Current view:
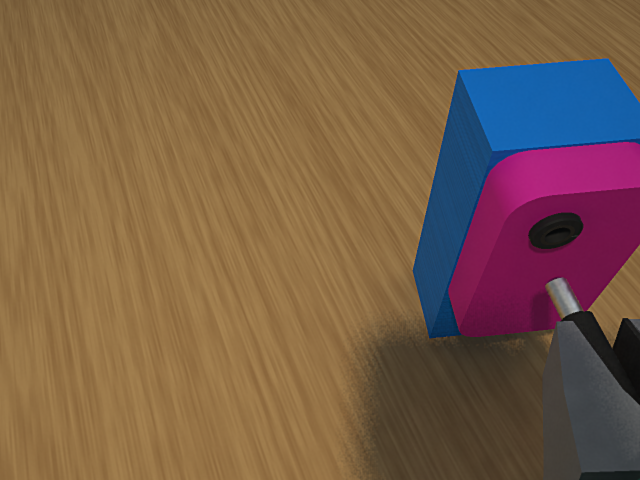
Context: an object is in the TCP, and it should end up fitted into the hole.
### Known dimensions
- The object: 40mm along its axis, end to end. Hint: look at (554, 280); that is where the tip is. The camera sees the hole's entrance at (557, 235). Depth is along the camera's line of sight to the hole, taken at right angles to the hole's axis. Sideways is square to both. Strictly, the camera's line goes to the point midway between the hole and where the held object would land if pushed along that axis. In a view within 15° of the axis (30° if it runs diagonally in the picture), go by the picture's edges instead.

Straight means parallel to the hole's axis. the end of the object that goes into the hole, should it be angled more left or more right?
right
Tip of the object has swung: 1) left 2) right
1
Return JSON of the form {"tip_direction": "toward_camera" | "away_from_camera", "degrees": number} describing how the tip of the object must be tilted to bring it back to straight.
{"tip_direction": "away_from_camera", "degrees": 5}
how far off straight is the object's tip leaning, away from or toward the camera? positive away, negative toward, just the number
-5°
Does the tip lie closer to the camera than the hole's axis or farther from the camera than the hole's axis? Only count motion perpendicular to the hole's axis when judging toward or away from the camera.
Farther
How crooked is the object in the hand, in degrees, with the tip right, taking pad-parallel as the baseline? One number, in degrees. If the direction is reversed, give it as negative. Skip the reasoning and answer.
-10
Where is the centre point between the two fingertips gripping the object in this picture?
(590, 346)
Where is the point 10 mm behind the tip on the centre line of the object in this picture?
(572, 315)
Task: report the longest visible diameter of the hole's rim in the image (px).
27 px
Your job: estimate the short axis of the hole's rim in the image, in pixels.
13 px
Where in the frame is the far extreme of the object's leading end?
(555, 283)
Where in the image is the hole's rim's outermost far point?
(559, 241)
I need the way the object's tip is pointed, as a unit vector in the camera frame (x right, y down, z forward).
[-0.20, -0.80, 0.56]
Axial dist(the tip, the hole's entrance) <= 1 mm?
No
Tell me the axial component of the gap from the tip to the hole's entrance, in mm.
7.3 mm
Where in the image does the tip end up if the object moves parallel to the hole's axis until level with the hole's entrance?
(543, 256)
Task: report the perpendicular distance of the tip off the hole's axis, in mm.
9.5 mm
